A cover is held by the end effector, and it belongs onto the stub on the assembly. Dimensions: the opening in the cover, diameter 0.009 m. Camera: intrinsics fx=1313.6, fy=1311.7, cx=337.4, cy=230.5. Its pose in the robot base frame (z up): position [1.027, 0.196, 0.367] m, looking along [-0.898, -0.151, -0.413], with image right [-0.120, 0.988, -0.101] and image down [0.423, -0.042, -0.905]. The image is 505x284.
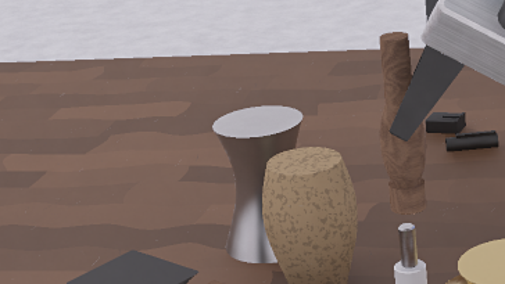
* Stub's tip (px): [406, 225]
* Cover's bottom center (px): [408, 207]
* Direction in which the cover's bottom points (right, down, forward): [0.10, 0.91, 0.41]
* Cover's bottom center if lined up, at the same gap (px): [404, 206]
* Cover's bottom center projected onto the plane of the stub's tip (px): [410, 226]
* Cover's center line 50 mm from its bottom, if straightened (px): [400, 115]
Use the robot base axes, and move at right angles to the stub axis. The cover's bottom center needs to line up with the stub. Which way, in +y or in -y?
-y
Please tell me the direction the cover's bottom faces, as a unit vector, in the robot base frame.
[0.00, 0.00, -1.00]
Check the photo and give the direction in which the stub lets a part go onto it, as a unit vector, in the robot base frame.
[0.00, 0.00, -1.00]
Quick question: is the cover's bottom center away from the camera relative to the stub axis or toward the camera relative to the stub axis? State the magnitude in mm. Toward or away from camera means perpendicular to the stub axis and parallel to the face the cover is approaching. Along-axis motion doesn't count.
Toward, 1.2 mm
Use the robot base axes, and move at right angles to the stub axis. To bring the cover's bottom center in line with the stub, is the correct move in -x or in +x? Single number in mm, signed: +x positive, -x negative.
-1.0
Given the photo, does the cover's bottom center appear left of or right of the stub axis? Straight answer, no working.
Right
